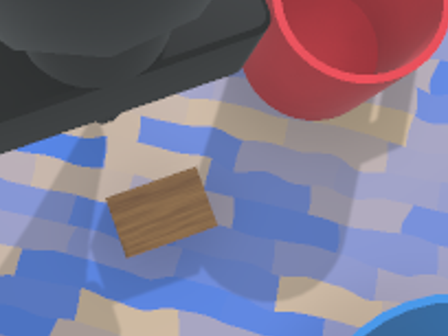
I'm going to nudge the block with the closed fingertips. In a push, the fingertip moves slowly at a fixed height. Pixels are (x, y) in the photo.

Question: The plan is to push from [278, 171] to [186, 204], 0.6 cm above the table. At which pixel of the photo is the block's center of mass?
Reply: [160, 213]

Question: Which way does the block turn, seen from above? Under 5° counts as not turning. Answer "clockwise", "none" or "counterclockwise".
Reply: none
